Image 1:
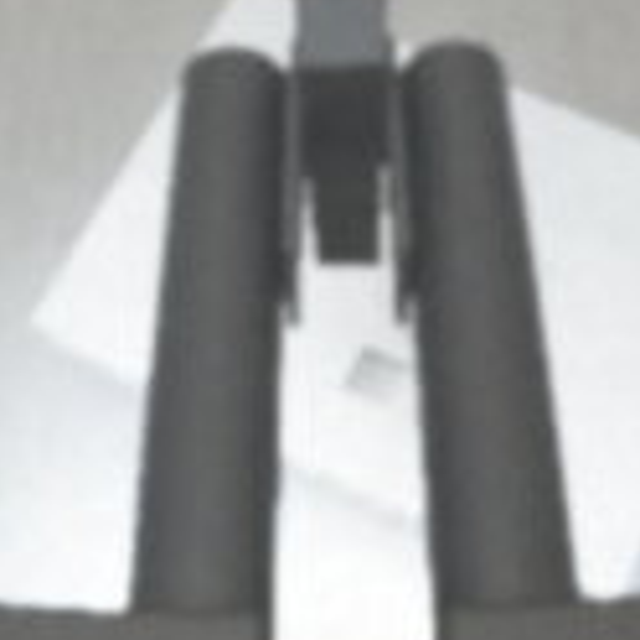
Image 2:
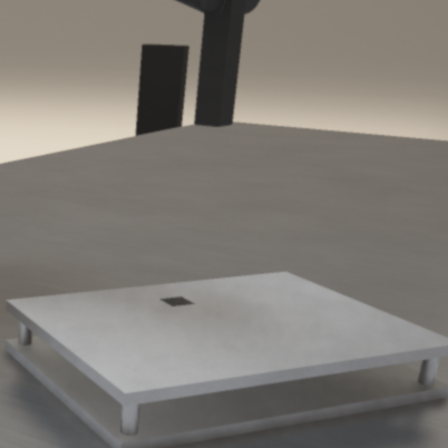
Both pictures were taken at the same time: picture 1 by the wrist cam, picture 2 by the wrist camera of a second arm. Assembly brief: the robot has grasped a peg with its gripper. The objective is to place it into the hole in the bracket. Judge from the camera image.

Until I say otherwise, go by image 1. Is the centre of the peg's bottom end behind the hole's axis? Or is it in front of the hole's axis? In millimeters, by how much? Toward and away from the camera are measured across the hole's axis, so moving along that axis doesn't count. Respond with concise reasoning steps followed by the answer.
Image 1: leading end at (347, 237), hole at (375, 377)
Image 2: leading end at (213, 125), hole at (177, 301)
Let g be the gap along the axis, d the offset away from image 1's camera, and s the offset to the right in image 1
s ≈ -4.9 mm
In image 1 it looks 19.8 mm out along the axis: 0.26 g + 0.97 d + 0.04 s = 19.8
In image 2 it looks 59.6 mm out along the axis: 0.96 g - 0.15 d - 0.25 s = 59.6
Solving: g = 61.5 mm, d = 4.1 mm
Answer: behind, 4.1 mm

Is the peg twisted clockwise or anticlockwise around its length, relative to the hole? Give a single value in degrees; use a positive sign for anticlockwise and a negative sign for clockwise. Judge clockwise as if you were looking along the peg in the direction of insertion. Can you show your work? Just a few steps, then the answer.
Across its leading end, its midline runs from (317, 238) to (376, 237)
Matched to the hole, that would run from (320, 226) to (373, 249)
So it's rolled about 27° anticlockwise
Answer: 27

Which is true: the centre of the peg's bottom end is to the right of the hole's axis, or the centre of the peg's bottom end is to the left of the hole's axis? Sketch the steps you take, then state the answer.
Leading end at (347, 237), hole at (375, 377)
Gap along the axis ≈ 61.8 mm
Pushed straight in, it lands at (349, 355)
Its miss has a component of 25.8 px to the left
Scale that way ≈ 5.3 px/mm
Offset = 25.8 / 5.3 = 4.9 mm
Answer: left

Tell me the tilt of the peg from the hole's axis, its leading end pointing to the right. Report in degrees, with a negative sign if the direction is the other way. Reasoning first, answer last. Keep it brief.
Leading end at (347, 237)
50 mm back along its center line: (342, 70)
If it were straight, that would be at (343, 68)
The difference has a component of 0.2 px to the left
At about 9.29 px/mm, that's 0.2 / 9.29 = 0.0 mm
Its tail end leans asin(0.0 / 50) = 0° that way
Answer: 0

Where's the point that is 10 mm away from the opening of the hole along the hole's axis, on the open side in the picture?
(375, 363)

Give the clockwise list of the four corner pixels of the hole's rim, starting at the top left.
(363, 345), (408, 366), (387, 410), (340, 389)

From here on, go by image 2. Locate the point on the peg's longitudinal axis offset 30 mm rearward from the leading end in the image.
(222, 29)

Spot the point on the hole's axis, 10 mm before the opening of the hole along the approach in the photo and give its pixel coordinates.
(179, 274)

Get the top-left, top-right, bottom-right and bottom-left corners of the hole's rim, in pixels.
(158, 298), (181, 296), (195, 303), (172, 306)

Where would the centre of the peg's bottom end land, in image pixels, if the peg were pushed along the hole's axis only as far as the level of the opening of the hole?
(194, 301)
